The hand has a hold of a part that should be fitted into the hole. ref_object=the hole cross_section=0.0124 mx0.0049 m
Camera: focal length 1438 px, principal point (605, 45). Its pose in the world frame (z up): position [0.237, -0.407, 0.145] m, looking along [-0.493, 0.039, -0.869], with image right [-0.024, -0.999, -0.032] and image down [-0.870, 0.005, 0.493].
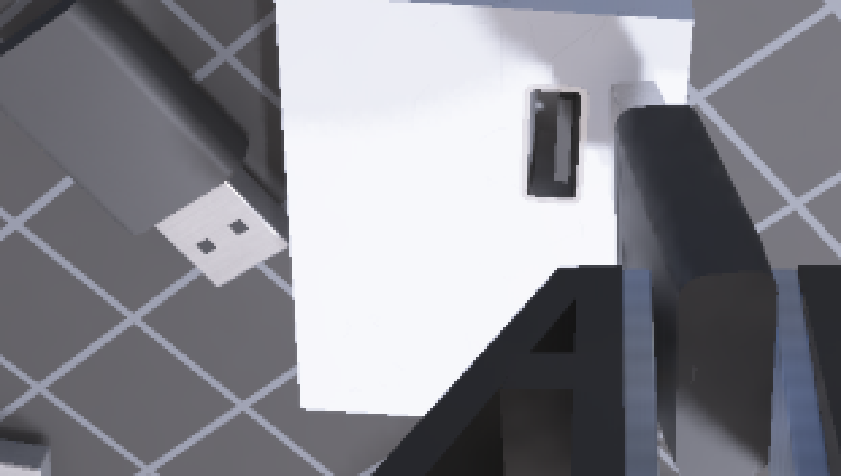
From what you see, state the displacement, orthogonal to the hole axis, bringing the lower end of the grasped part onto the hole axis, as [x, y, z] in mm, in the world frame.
[-2.3, 7.8, 0.0]

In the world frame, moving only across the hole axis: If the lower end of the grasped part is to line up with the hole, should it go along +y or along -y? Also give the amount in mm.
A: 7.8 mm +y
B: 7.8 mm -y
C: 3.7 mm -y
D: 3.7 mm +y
A

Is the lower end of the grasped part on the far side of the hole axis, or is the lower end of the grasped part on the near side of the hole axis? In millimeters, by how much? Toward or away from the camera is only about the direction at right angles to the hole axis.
3.0 mm to the near side

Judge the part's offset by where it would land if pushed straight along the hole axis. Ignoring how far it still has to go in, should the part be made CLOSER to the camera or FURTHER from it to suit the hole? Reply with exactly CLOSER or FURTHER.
FURTHER

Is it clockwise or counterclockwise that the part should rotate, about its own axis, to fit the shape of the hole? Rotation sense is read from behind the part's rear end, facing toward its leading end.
clockwise

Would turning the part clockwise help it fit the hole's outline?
Yes.

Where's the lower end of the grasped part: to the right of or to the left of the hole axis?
right

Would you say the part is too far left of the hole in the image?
No

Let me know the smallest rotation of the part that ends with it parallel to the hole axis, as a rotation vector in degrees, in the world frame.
[-11, -7, 0]

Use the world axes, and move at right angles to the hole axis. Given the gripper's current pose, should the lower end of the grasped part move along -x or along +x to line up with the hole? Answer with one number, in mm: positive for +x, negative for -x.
-2.3

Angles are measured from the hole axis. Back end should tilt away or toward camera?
away

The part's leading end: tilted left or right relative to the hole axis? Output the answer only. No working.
left

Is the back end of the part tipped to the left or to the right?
right
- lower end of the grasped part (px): (632, 139)
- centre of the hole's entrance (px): (553, 145)
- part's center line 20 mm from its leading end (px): (673, 244)
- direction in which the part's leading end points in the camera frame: [-0.15, -0.37, 0.92]
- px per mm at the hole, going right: 10.3
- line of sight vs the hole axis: 34°
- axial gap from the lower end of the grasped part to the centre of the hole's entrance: 2.5 mm
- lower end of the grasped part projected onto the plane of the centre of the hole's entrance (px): (633, 124)
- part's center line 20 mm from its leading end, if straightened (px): (629, 272)
